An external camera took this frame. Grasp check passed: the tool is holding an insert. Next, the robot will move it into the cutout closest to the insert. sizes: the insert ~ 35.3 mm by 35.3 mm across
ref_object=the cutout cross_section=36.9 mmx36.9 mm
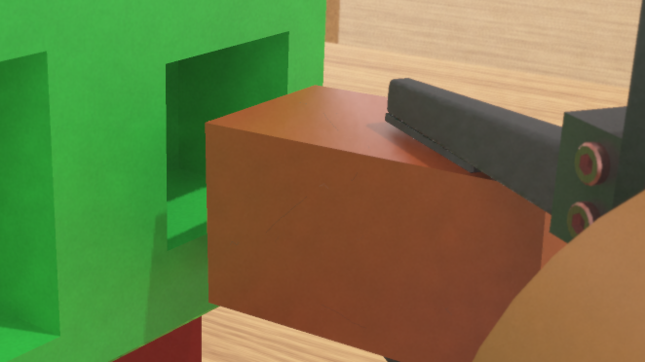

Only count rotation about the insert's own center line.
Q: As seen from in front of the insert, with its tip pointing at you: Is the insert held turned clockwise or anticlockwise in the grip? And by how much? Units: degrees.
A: 0 degrees
